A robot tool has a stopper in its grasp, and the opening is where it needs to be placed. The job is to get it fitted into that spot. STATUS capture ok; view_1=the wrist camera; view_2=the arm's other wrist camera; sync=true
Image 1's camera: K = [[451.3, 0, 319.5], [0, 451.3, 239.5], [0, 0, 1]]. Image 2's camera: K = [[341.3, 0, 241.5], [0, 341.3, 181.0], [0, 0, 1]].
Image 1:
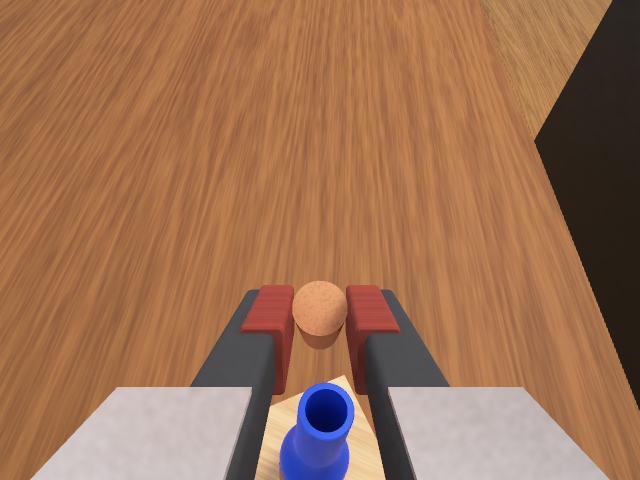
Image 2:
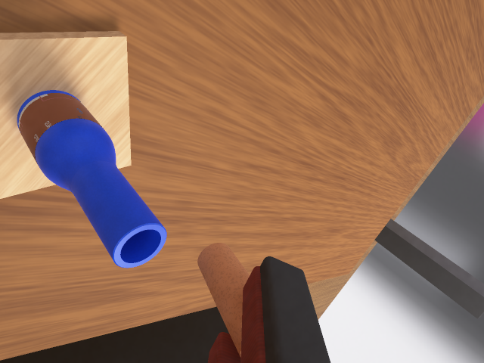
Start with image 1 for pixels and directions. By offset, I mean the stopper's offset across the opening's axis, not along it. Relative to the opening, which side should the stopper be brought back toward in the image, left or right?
Right

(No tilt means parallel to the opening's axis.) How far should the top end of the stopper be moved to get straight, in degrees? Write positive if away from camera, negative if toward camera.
+19°

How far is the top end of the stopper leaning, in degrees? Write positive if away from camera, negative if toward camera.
-19°

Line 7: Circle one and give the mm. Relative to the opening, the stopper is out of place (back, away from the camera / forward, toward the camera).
Back, away from the camera, 24.9 mm

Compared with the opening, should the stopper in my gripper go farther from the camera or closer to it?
It should go closer to the camera.

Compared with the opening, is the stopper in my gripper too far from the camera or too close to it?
It's too far from the camera.
